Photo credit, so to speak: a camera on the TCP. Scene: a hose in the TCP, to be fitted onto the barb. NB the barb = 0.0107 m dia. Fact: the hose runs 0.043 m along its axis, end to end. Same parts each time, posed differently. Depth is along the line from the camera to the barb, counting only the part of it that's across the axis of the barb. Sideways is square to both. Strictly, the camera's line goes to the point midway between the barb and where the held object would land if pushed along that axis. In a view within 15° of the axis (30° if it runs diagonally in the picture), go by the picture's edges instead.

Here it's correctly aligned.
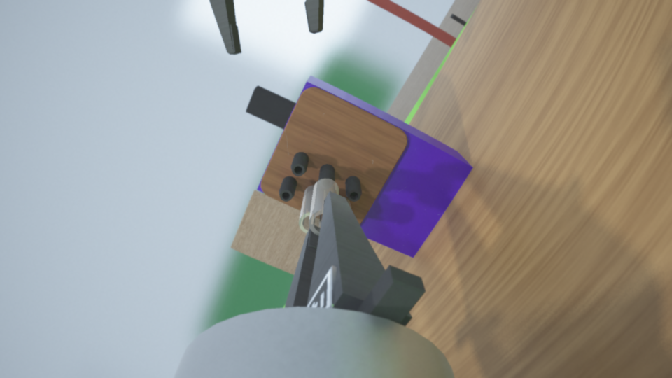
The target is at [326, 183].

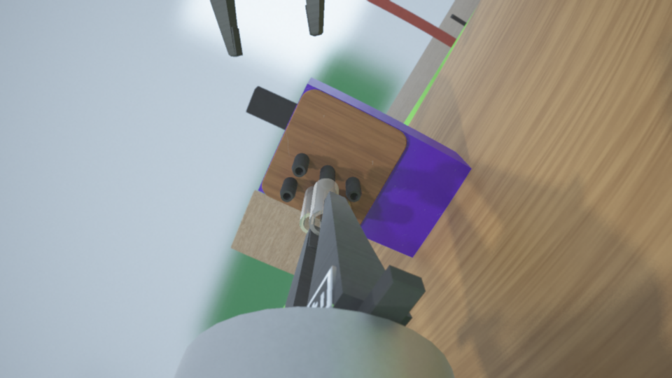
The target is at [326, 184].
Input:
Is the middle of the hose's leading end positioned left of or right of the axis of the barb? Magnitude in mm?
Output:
Left, 0.3 mm
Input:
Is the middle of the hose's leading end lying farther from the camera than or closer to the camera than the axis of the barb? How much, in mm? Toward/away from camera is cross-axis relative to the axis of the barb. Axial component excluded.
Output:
Closer, 1.8 mm
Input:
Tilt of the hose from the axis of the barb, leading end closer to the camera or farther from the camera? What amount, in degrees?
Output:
0°
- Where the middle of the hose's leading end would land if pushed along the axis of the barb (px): [326, 181]

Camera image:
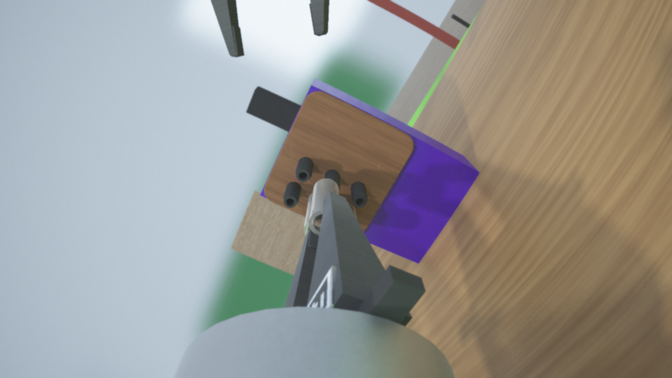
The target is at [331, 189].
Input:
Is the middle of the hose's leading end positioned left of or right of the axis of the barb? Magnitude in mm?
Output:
Left, 3.5 mm
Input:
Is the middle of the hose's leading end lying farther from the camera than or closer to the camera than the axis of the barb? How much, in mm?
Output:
Closer, 1.5 mm
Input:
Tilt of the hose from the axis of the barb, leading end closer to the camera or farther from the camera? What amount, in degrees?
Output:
0°
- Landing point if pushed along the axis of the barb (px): [326, 186]

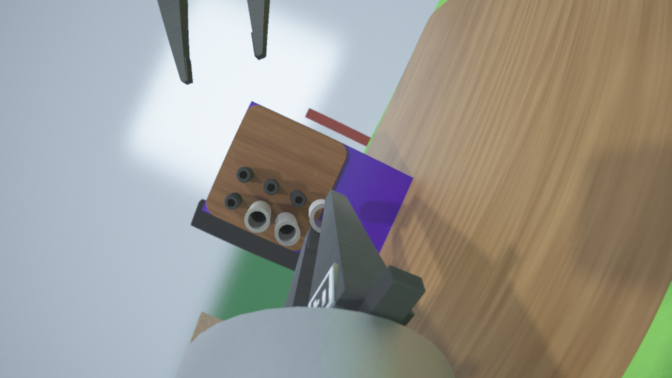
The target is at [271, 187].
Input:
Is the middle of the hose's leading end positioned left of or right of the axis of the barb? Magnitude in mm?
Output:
Right, 30.9 mm
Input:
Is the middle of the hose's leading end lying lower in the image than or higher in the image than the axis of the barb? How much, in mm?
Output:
Lower, 14.4 mm
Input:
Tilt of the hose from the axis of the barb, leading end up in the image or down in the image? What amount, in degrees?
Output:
Down, 2°
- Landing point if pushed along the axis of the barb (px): [318, 209]

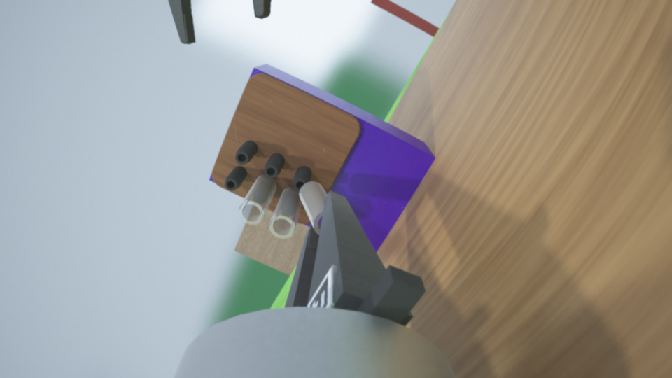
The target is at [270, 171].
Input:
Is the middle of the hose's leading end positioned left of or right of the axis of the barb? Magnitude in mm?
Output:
Right, 27.9 mm
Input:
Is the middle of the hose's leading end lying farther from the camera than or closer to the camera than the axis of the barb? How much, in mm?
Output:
Farther, 2.8 mm
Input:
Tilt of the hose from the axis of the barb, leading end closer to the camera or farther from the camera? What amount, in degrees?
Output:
Farther, 7°
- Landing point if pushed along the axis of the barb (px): [312, 191]

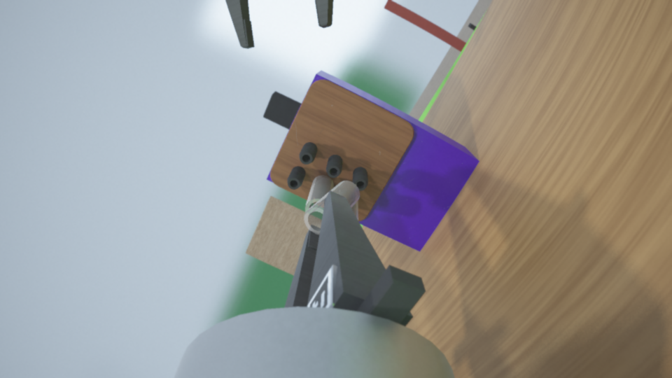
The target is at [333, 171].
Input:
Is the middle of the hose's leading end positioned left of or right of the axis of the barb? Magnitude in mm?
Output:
Right, 10.4 mm
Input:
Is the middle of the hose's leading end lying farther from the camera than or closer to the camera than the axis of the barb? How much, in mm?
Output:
Farther, 5.0 mm
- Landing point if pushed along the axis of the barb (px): [348, 180]

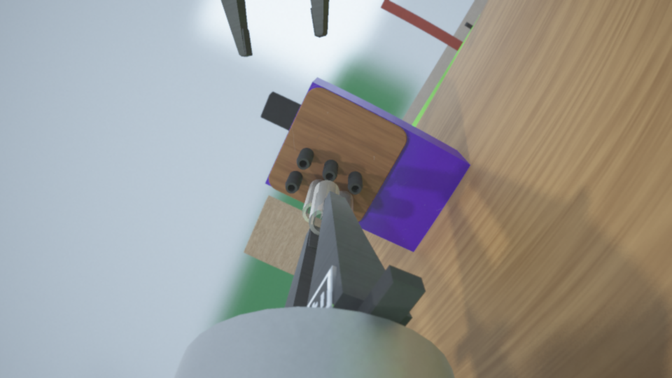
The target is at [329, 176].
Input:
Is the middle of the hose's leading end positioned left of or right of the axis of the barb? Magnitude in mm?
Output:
0.0 mm
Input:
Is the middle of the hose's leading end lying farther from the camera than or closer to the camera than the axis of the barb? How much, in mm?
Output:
0.0 mm
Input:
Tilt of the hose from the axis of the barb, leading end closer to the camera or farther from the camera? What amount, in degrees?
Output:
Farther, 1°
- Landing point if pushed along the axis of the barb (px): [329, 176]

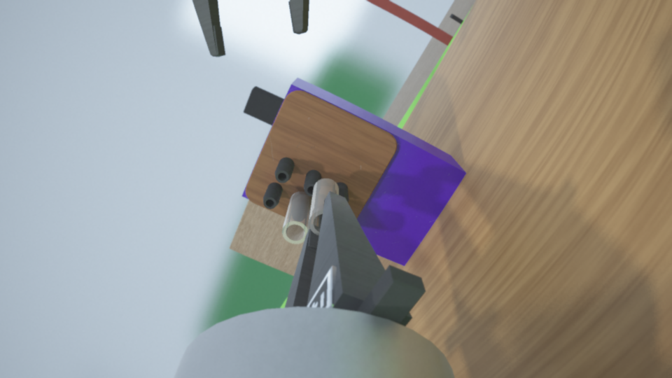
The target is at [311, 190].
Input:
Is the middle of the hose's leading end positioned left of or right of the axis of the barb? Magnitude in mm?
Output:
Right, 8.8 mm
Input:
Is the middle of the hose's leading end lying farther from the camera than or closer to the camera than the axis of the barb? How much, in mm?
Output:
Closer, 1.3 mm
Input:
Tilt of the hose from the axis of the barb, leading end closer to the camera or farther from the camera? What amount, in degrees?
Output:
0°
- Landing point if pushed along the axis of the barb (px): [326, 189]
